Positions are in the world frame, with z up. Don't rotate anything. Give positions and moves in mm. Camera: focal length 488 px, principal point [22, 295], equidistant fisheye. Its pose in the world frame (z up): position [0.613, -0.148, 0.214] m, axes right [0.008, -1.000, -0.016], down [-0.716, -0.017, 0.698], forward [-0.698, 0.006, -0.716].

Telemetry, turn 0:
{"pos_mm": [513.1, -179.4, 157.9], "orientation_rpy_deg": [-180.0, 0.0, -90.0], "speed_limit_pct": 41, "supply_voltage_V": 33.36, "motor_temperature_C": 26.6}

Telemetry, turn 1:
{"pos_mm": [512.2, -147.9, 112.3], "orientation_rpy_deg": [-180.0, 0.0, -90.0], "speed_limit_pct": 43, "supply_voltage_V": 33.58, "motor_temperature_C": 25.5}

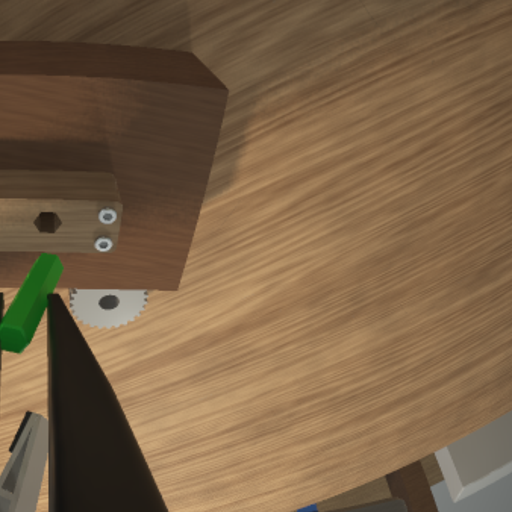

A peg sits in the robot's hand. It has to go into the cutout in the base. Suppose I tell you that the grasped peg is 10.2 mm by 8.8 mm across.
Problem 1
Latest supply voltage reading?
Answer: 33.58 V
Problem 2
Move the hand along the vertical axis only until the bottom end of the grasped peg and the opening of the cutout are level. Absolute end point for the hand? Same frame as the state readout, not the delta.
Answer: [512.2, -147.9, 90.4]
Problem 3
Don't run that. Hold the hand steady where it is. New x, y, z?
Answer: [512.2, -147.9, 112.3]
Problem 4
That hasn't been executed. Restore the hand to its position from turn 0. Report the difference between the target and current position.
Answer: [0.9, -31.5, 45.6]
